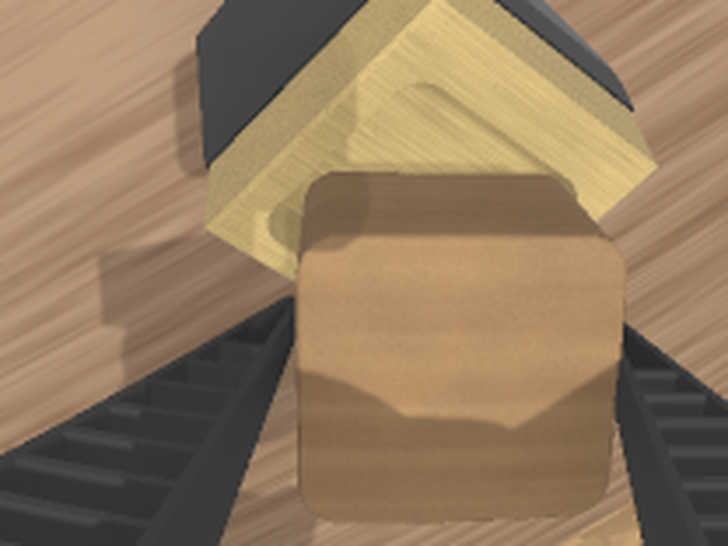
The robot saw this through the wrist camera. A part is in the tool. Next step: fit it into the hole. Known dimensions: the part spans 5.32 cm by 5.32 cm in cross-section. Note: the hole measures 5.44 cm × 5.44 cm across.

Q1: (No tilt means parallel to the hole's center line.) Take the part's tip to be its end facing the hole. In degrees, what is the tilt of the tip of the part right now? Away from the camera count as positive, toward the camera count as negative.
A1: +23°

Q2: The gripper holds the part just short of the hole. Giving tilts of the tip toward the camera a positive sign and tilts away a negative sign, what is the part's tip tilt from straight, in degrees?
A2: -23°

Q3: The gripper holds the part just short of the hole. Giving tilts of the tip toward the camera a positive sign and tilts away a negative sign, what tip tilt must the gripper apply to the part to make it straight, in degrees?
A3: +23°
